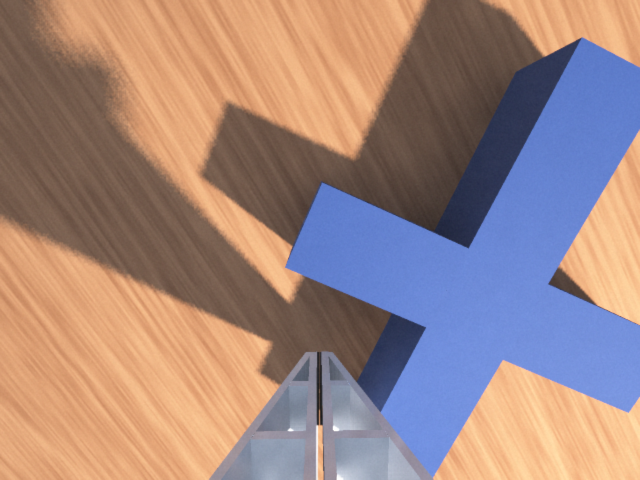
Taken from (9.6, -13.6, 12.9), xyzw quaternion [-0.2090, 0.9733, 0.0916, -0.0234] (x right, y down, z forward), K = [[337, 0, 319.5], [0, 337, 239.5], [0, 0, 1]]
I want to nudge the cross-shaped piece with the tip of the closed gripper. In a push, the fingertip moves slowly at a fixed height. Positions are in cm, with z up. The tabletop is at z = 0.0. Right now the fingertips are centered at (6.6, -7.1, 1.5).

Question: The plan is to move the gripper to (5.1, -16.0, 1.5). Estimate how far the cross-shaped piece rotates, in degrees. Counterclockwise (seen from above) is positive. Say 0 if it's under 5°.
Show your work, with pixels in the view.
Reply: The push goes from (319, 370) to (471, 166).
In the view, it goes mostly up.
The center of mass is at (465, 289).
The push's line passes left of the center of mass.
Pushing up, left of the center of mass, turns it clockwise.
Answer: -43

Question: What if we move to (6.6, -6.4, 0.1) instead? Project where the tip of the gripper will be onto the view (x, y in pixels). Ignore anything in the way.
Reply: (311, 366)

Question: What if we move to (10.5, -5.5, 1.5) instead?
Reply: (205, 366)
